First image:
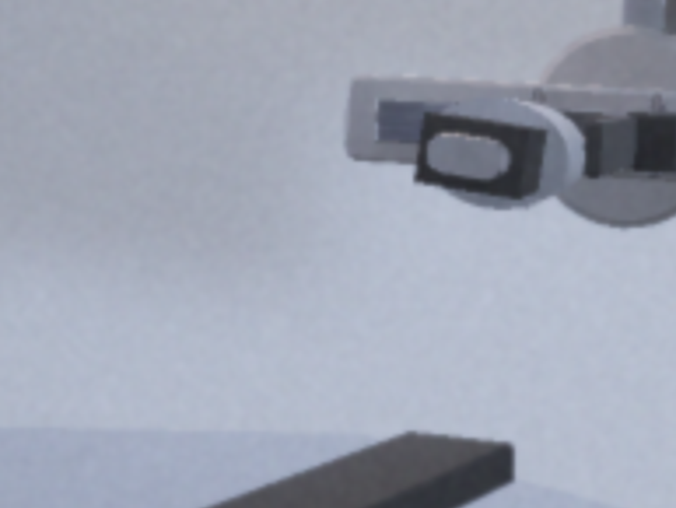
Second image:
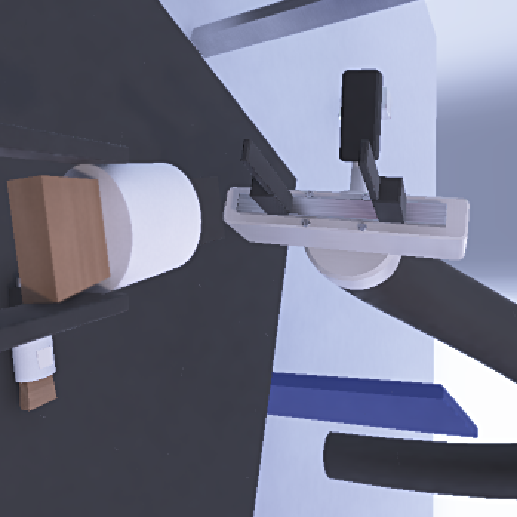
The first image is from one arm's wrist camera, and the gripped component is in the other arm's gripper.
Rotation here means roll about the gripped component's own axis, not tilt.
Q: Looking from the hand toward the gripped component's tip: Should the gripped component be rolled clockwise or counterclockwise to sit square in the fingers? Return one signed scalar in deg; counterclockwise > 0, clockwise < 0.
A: -6
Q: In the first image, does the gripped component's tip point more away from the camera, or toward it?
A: toward
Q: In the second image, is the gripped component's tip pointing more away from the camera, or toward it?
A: away
